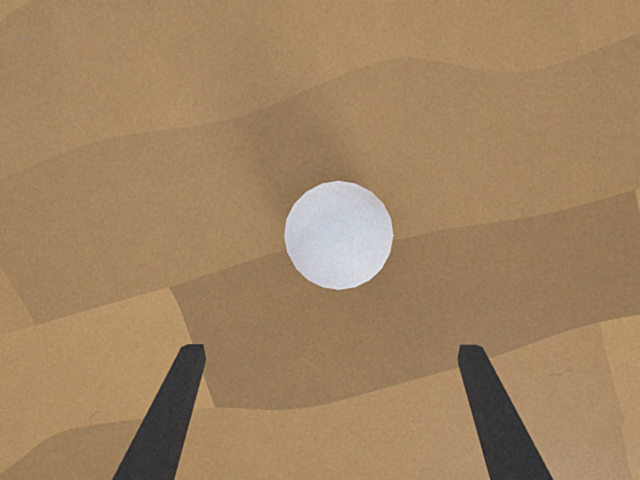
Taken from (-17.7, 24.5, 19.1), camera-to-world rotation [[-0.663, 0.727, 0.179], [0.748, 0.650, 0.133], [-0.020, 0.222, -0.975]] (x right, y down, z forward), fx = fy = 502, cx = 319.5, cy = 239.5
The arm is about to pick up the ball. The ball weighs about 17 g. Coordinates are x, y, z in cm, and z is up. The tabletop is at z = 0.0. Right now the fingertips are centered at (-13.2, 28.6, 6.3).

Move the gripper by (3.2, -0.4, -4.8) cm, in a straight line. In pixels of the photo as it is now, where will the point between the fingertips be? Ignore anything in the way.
(266, 348)

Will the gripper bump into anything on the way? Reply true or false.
false

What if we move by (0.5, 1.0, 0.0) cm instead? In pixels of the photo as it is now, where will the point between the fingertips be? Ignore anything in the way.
(346, 385)

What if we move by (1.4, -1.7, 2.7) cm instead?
(233, 396)

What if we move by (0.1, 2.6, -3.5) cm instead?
(385, 356)

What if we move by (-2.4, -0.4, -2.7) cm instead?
(373, 254)

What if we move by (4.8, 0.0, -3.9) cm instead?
(243, 395)
